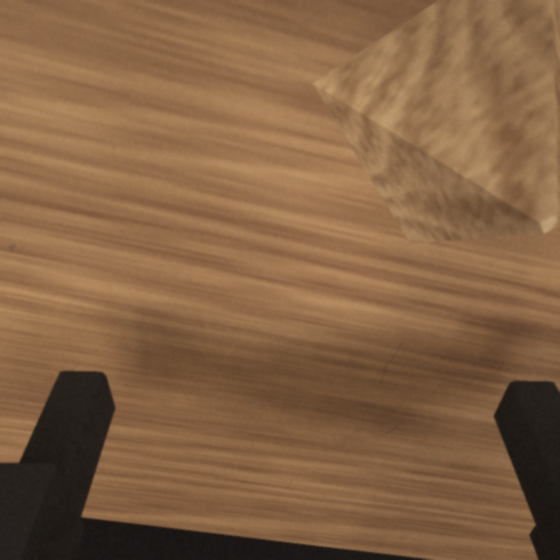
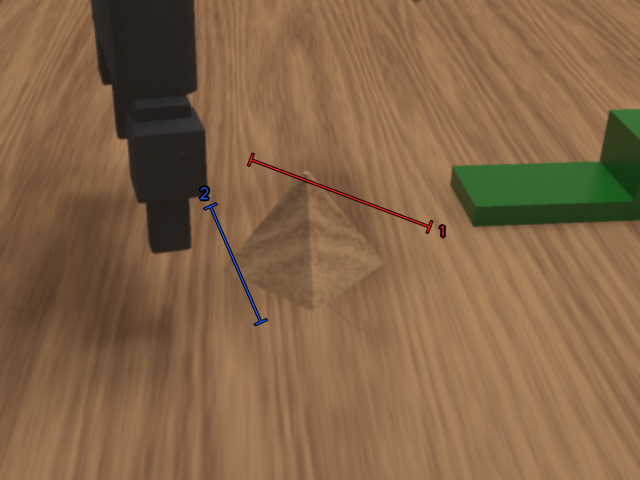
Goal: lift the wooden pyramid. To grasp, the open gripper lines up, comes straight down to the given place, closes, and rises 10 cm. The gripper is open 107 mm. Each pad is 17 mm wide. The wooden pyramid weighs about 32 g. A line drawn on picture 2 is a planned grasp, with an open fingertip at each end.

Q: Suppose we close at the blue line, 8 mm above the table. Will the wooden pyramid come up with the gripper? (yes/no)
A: no
